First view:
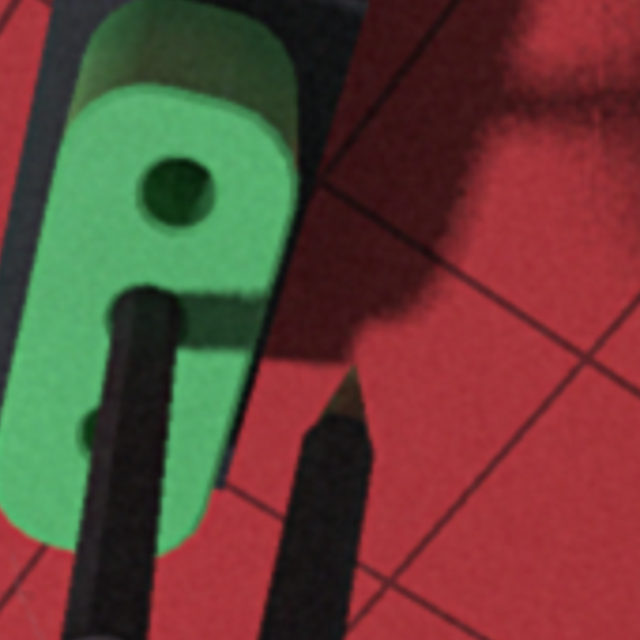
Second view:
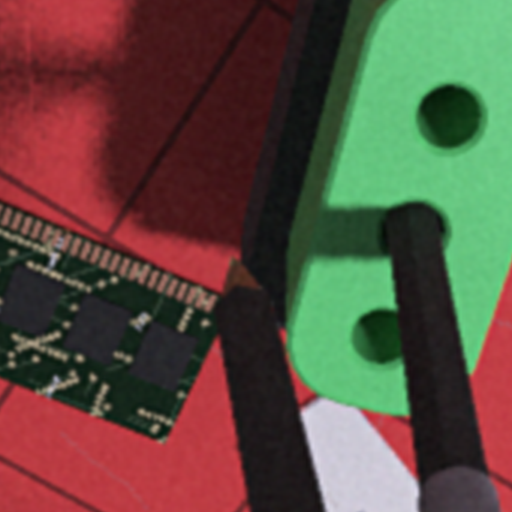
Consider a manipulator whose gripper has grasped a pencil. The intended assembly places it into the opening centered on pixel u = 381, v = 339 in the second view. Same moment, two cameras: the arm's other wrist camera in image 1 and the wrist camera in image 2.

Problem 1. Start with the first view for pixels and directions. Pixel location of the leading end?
[353, 368]

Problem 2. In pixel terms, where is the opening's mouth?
[179, 195]

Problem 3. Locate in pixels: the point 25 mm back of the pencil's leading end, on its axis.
[332, 475]

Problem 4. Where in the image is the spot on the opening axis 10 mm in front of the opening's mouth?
[175, 229]

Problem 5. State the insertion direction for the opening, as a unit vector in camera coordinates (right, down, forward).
[0.02, -0.54, 0.84]

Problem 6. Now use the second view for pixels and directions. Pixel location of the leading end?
[233, 259]

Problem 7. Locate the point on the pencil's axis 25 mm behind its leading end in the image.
[250, 337]

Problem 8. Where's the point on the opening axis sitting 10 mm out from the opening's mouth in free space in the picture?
[384, 369]

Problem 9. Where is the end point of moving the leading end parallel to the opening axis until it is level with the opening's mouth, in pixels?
[236, 229]

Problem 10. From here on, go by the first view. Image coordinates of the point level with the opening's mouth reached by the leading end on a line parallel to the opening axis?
[351, 327]

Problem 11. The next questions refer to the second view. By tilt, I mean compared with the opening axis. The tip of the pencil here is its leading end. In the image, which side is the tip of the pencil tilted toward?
Left

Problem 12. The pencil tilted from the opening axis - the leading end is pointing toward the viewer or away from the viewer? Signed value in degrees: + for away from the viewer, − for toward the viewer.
0

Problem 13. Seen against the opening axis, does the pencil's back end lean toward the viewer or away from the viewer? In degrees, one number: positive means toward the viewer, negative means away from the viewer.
0

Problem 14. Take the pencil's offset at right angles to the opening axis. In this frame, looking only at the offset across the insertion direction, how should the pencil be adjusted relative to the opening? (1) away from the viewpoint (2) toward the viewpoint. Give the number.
1

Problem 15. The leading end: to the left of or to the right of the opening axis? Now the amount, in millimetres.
left, 20.5 mm

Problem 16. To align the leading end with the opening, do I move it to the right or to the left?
right
